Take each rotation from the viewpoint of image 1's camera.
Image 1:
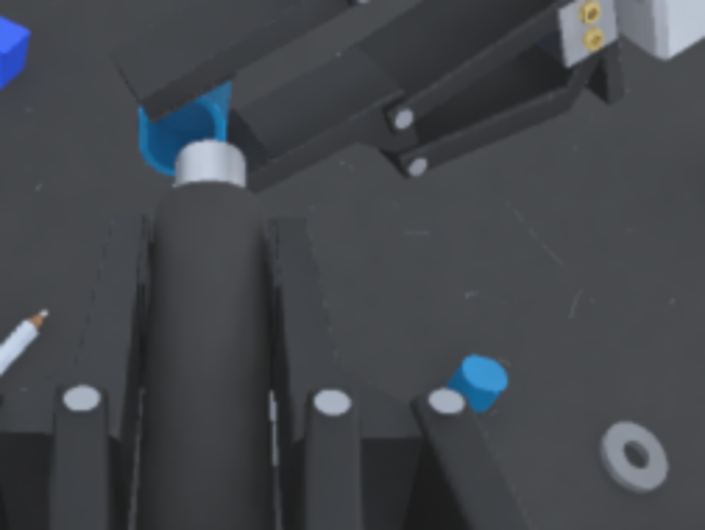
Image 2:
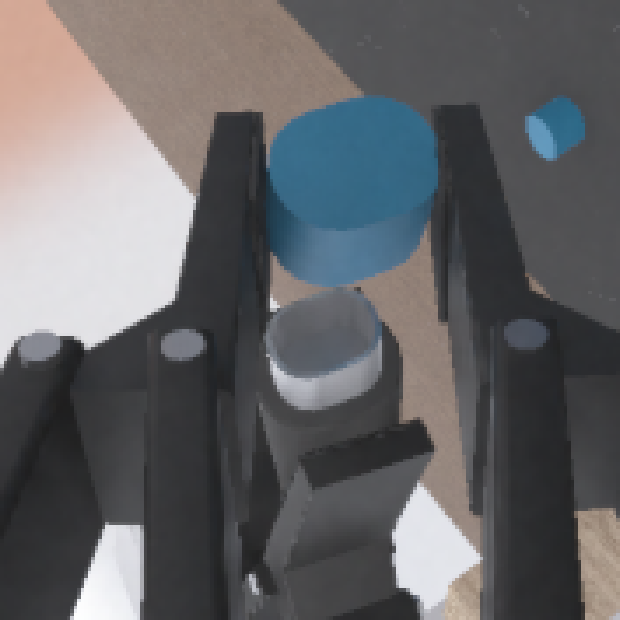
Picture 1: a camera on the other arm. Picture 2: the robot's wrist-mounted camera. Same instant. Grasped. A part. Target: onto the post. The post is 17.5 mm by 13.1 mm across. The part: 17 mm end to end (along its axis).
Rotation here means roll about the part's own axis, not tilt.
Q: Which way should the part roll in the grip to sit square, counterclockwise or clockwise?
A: Counterclockwise

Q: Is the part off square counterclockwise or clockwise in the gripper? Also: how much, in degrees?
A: 21° clockwise
